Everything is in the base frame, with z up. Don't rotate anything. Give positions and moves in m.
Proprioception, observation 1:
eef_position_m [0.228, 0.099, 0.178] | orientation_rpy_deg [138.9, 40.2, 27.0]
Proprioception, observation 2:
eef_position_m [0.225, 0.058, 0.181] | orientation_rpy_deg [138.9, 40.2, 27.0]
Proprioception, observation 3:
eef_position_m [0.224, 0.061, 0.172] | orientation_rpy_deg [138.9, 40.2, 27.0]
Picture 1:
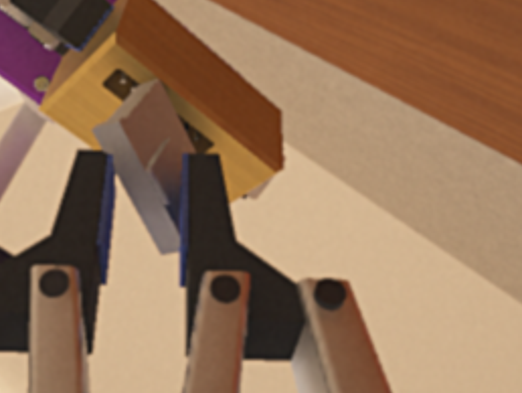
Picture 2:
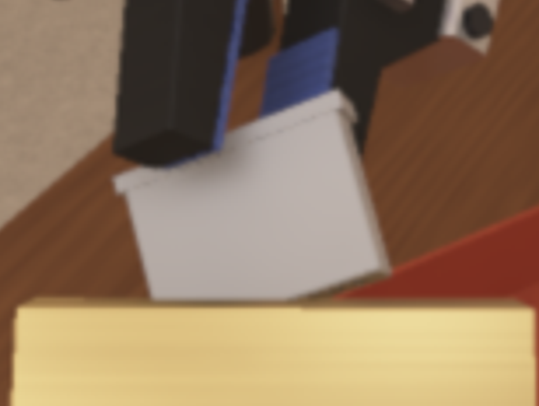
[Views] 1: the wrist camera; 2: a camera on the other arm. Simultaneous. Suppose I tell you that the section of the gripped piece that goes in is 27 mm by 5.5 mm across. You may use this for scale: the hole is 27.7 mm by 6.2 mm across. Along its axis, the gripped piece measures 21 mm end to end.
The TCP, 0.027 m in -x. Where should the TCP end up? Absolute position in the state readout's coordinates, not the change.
[0.197, 0.061, 0.172]
